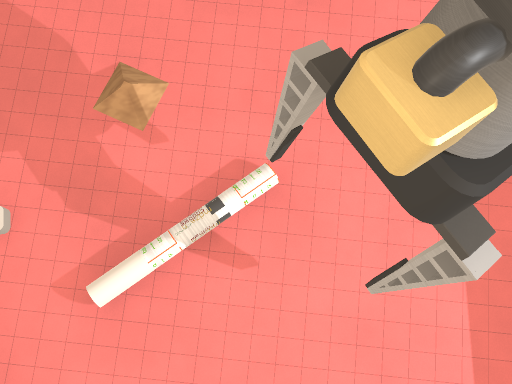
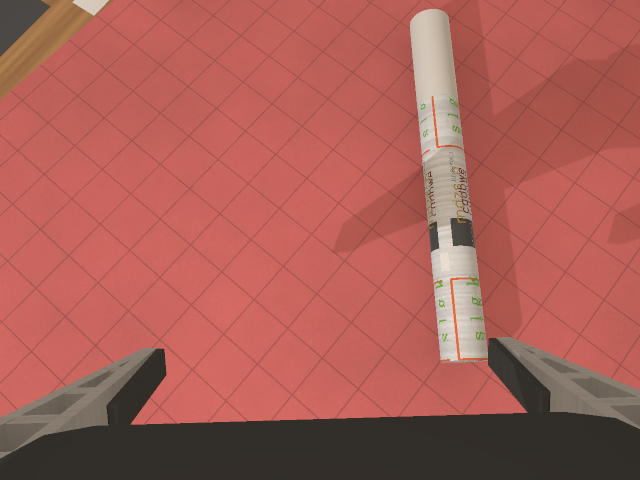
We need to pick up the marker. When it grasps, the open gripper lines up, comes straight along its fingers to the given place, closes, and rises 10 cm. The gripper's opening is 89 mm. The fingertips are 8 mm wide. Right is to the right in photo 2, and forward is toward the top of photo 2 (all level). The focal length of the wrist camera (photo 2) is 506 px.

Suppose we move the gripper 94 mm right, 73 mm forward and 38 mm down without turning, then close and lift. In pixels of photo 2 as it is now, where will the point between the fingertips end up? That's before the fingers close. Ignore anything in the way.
[568, 169]

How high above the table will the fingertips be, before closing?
7 mm

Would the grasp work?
No
